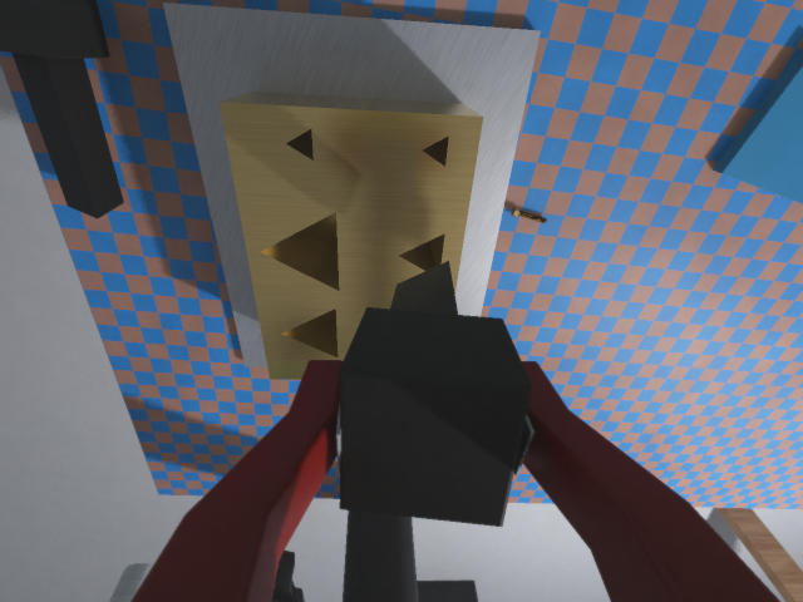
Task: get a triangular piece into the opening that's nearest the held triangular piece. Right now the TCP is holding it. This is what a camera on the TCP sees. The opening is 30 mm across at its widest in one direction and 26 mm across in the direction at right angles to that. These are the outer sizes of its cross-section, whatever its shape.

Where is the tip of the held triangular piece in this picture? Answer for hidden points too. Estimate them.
[429, 286]

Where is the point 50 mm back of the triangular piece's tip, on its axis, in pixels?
[429, 325]

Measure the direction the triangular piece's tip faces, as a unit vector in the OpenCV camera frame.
[0.07, -0.35, 0.93]

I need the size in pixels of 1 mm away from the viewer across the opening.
1.5

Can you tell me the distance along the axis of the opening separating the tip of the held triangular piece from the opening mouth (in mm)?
34 mm

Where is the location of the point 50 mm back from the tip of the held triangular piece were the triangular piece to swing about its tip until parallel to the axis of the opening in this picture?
[443, 350]

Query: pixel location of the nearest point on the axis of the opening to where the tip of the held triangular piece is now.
[434, 286]

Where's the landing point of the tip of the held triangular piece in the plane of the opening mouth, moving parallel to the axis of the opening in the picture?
[422, 256]

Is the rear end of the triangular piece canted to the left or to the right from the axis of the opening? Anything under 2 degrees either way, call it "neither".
Left

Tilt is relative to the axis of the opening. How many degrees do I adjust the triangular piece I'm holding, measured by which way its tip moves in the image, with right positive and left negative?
-4°

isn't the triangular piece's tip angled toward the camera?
no

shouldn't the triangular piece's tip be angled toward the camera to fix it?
yes
